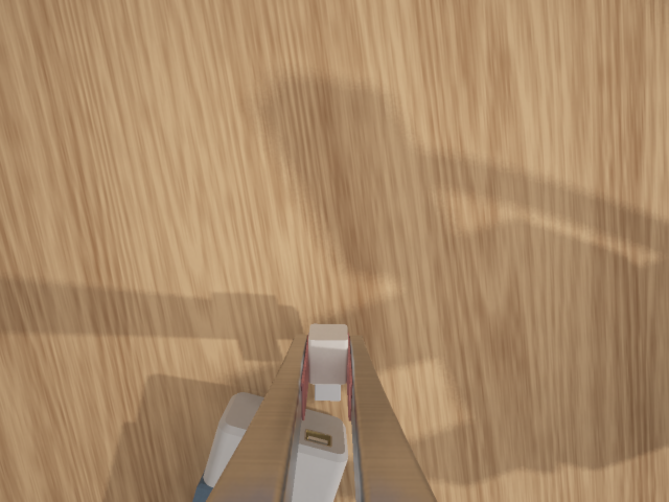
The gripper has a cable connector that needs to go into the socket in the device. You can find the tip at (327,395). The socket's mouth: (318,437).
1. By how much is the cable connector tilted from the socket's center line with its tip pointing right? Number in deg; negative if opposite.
14.0
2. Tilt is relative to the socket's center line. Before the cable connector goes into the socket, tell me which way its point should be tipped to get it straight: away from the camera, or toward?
Toward
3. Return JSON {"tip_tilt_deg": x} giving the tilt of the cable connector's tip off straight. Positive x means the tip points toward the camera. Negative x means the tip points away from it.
{"tip_tilt_deg": -14.8}
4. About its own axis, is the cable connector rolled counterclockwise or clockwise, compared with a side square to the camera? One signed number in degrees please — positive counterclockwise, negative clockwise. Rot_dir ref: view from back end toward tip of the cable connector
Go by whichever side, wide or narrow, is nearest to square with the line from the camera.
-0.8
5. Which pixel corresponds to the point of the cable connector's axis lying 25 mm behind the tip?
(328,342)
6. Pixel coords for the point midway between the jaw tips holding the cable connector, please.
(328,348)
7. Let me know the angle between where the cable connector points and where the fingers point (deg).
90.0°
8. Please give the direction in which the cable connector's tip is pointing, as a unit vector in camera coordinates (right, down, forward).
[-0.02, 0.95, 0.32]
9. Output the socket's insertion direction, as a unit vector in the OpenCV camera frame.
[-0.30, 0.95, 0.11]
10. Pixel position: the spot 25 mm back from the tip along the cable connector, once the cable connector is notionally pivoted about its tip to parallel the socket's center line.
(346,338)
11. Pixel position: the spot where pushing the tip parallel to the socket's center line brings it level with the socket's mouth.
(314,436)
